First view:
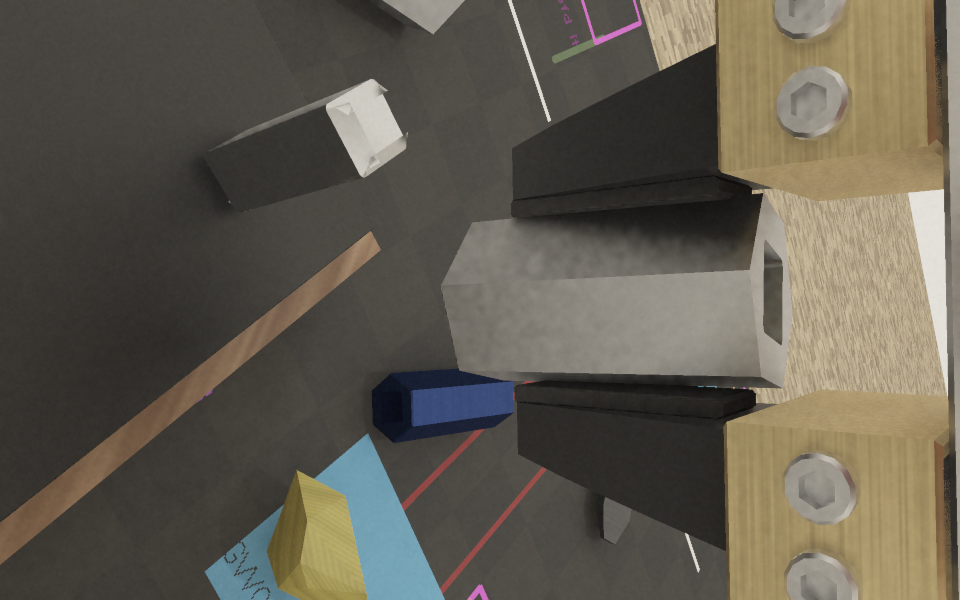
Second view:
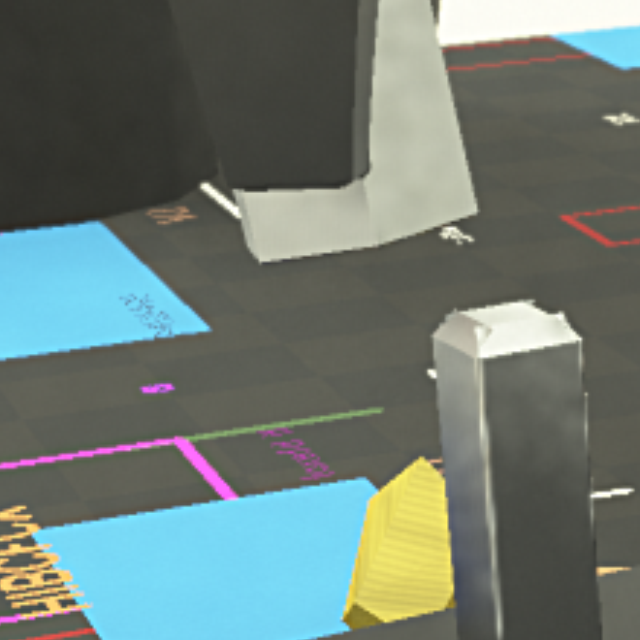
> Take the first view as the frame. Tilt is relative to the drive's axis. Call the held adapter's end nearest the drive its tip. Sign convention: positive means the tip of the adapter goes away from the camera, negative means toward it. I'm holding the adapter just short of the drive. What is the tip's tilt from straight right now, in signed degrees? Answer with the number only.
-8
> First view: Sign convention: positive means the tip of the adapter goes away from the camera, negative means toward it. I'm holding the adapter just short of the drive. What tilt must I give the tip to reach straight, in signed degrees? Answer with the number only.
8
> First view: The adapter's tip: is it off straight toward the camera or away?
Toward, by 8°.
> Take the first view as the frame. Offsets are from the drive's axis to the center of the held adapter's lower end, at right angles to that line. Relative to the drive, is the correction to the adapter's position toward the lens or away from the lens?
Toward the lens
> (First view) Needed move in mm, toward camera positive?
10.3 mm
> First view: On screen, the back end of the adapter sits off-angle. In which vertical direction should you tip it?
Up
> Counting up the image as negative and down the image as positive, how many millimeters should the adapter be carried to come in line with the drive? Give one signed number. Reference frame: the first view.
-24.9 mm
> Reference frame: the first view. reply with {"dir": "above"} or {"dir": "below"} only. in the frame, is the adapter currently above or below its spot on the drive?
{"dir": "below"}
